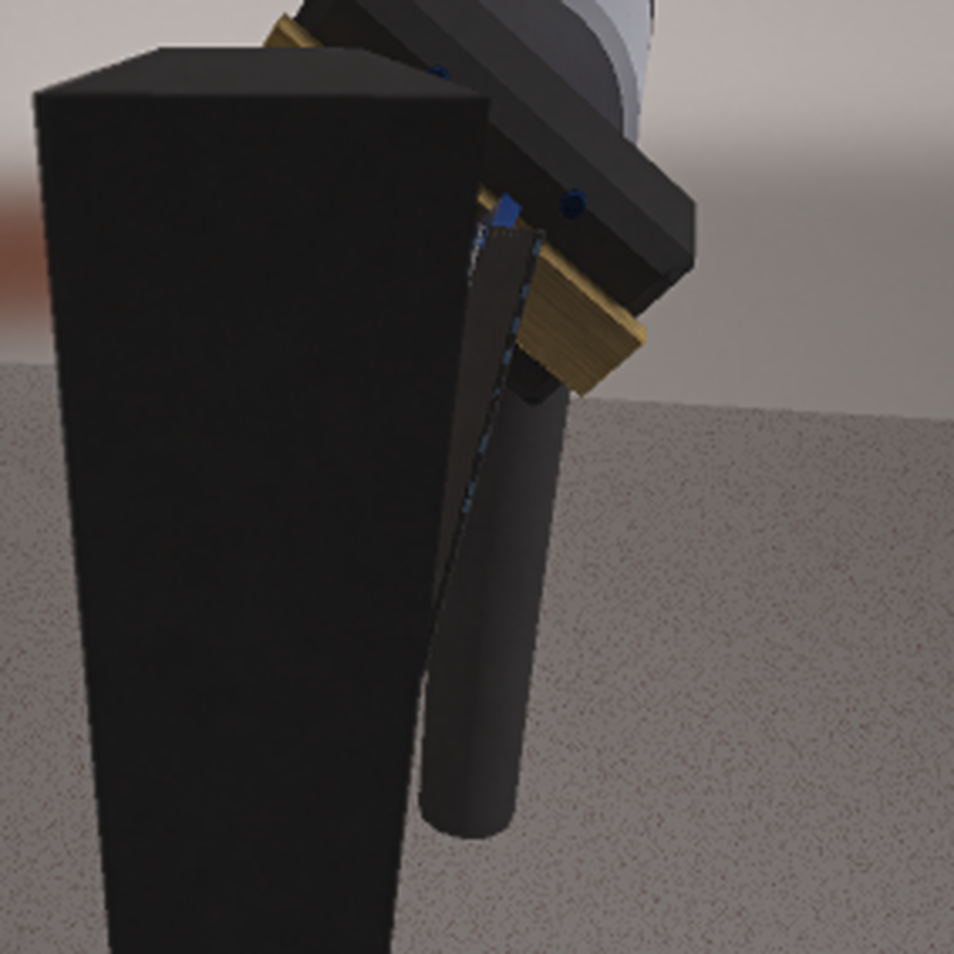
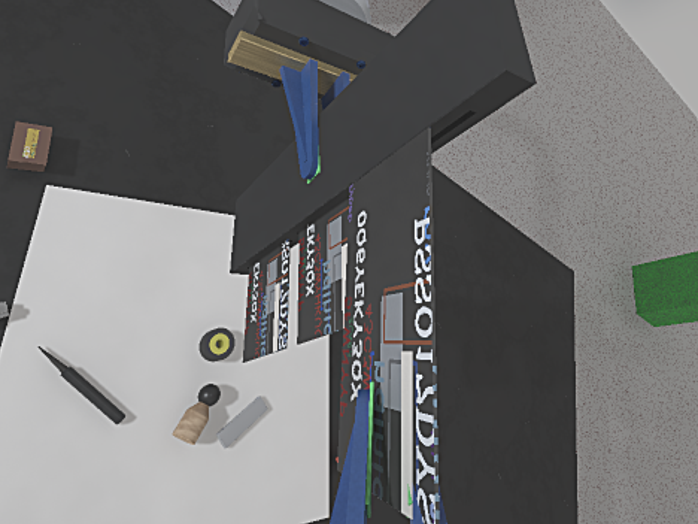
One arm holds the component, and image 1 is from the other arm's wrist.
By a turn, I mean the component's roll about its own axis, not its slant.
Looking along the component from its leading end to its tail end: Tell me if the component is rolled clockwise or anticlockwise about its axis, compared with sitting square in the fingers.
anticlockwise
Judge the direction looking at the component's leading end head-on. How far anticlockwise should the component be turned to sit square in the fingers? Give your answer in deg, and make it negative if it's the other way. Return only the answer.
-26.3
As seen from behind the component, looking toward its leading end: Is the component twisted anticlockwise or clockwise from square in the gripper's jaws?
clockwise
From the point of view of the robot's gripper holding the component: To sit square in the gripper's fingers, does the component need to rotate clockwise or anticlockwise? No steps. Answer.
anticlockwise
